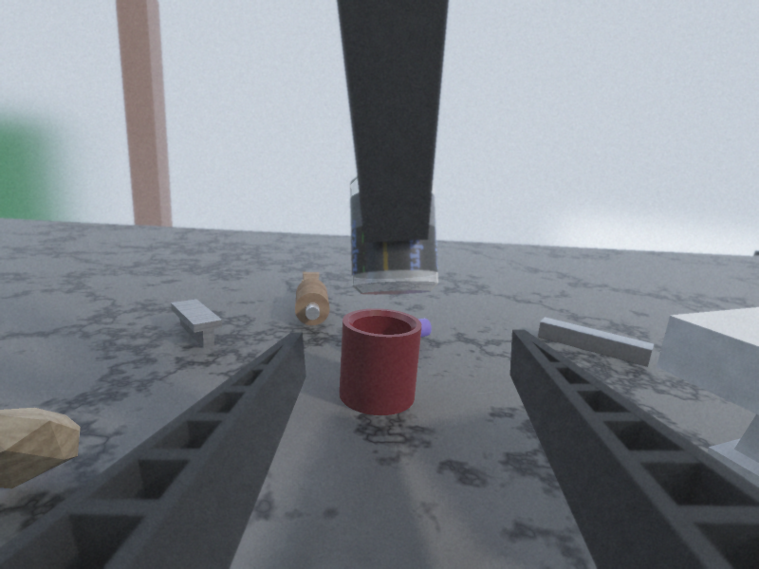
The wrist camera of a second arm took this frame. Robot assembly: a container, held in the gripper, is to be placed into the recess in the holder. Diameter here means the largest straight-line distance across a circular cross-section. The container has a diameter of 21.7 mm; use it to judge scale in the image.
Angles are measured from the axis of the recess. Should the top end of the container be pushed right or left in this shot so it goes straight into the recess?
Right.

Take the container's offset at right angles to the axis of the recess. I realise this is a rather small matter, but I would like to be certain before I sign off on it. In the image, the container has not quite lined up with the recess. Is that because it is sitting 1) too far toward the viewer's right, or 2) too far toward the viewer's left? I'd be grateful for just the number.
1

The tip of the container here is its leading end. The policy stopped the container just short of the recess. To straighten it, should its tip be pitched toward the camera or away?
Its tip should be pitched away from the camera.

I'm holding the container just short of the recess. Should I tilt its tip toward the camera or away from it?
Away from the camera.

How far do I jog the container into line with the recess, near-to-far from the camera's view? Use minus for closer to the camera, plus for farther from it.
+51.7 mm
